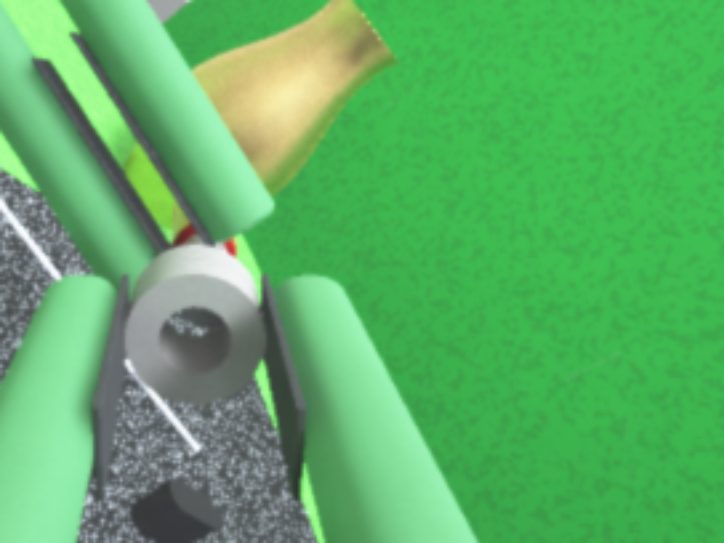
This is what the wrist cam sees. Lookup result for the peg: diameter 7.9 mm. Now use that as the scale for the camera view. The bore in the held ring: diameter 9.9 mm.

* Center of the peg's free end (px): (207, 305)
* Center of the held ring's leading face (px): (194, 305)
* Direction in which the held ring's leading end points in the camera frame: [0.01, -0.28, 0.96]
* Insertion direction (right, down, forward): [0.01, -0.27, 0.96]
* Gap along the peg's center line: 0 mm
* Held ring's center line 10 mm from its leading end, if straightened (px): (195, 330)
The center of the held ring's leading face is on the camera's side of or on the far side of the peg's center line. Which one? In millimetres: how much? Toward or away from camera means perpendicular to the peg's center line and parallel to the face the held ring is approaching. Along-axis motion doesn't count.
0 mm
